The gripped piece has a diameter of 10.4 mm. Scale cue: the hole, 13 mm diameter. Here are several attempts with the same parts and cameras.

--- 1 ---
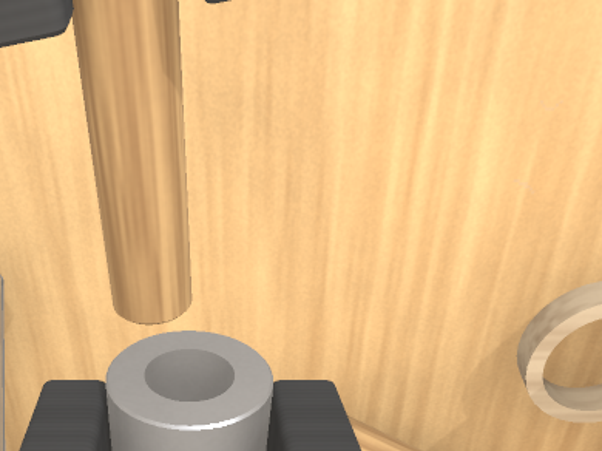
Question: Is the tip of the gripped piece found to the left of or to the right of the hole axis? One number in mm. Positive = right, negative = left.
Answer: -4.9

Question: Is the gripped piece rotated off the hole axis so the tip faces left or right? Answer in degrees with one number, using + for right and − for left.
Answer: +3

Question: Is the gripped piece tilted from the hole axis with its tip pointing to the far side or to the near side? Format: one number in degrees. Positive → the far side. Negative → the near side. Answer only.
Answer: +3

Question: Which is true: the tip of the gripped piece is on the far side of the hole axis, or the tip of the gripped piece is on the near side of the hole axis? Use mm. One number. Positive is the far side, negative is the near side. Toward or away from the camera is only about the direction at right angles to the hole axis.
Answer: -0.1
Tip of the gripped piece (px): (152, 304)

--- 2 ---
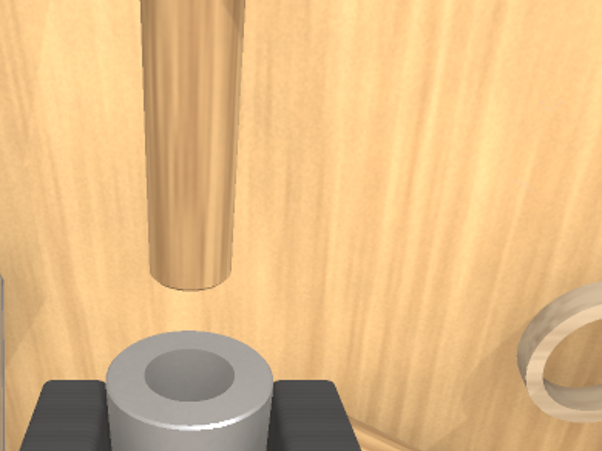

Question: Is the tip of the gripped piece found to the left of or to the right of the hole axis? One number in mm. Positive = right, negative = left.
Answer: 0.0

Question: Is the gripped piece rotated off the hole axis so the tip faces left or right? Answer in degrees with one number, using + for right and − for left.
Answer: 0

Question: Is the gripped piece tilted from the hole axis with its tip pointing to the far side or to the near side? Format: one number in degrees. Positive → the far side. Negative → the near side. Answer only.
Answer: 0

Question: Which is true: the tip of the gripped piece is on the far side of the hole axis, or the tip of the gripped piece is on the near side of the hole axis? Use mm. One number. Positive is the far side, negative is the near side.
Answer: 0.0
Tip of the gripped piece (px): (190, 273)

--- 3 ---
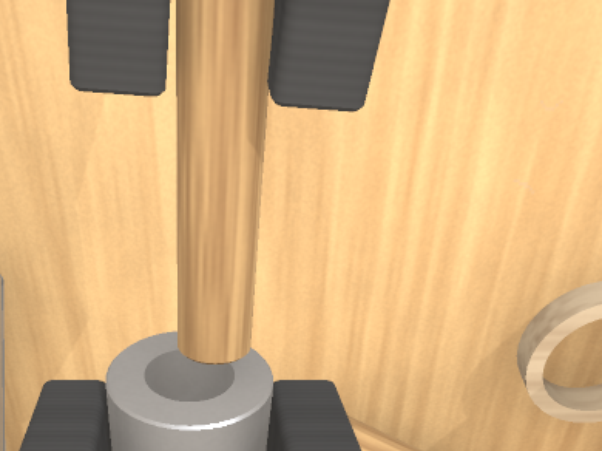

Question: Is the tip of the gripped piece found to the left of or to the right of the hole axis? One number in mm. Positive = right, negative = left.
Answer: +3.4

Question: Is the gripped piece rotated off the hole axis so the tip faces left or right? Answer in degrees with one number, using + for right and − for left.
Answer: 0

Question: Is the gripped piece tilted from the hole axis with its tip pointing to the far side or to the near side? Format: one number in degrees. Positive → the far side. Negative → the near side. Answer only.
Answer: -5

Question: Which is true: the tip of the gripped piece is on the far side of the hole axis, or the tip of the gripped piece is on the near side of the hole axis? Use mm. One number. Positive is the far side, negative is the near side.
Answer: +2.2
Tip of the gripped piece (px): (213, 348)

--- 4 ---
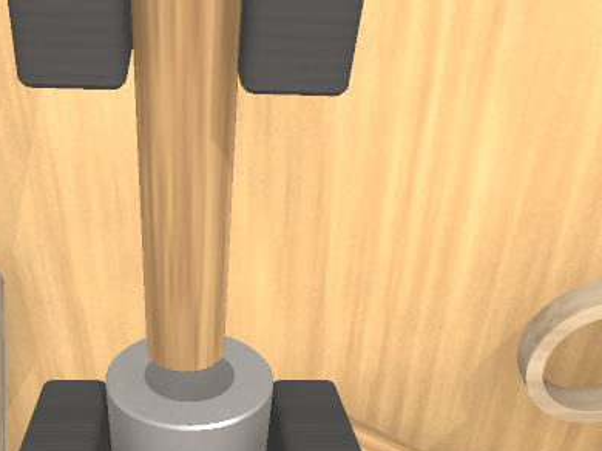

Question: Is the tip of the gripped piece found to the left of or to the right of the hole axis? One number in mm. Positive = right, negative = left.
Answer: -0.6

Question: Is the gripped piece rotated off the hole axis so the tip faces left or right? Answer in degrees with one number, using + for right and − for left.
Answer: 0

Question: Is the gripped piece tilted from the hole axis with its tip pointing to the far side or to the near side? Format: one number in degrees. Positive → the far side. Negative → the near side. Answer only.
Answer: +2

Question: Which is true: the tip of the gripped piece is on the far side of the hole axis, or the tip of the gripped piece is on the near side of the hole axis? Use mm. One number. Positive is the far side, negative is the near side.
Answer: -2.6
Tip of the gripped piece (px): (185, 351)

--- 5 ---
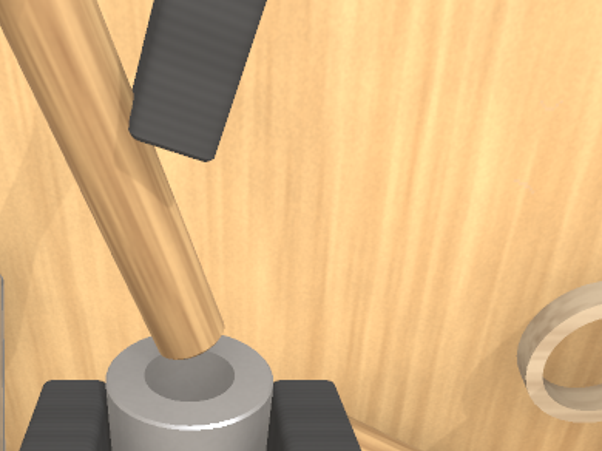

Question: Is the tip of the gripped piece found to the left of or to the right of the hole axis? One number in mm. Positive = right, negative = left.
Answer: +0.3

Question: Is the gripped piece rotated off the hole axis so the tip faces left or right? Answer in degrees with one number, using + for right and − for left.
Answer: +21

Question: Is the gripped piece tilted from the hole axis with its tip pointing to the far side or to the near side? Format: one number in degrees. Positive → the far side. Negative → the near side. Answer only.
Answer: +1

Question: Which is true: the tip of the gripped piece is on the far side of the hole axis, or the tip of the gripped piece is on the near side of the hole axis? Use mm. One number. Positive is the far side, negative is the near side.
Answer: +5.6
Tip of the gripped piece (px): (192, 339)

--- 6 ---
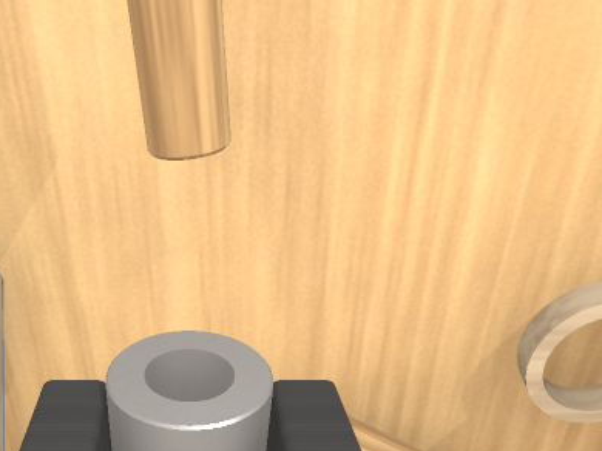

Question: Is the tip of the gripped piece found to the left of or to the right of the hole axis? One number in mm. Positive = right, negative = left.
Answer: -0.2

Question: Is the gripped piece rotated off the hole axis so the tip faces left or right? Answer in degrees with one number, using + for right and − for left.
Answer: +7

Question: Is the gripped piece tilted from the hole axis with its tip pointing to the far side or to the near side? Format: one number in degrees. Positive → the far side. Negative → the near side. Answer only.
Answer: -4

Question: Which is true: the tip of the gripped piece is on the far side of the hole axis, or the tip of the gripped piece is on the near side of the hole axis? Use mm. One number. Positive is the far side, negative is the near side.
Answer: +8.4
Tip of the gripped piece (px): (189, 149)

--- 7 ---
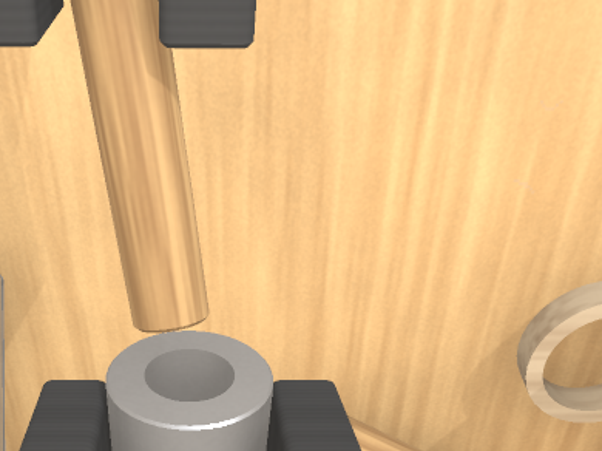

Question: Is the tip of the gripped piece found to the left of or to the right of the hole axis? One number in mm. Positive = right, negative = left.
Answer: -2.4

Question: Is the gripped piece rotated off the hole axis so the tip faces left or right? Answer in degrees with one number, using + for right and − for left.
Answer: +9

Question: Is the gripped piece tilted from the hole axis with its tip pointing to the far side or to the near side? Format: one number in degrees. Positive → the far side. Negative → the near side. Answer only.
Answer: -16

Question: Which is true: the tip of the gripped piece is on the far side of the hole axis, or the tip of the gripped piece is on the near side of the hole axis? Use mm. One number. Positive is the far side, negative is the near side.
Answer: +0.1
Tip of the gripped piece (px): (171, 321)
